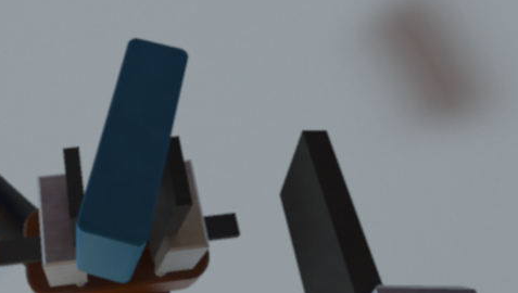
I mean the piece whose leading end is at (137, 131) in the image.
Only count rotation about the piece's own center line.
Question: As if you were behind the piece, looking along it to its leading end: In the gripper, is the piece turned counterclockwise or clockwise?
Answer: counterclockwise

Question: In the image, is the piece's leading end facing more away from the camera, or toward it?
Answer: toward

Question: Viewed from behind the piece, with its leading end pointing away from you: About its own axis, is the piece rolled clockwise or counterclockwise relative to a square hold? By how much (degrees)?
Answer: 22 degrees counterclockwise

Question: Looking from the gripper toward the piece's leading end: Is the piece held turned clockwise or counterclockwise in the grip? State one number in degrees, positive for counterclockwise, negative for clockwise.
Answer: 22

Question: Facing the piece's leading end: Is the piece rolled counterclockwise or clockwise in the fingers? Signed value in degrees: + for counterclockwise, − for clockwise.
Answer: -22
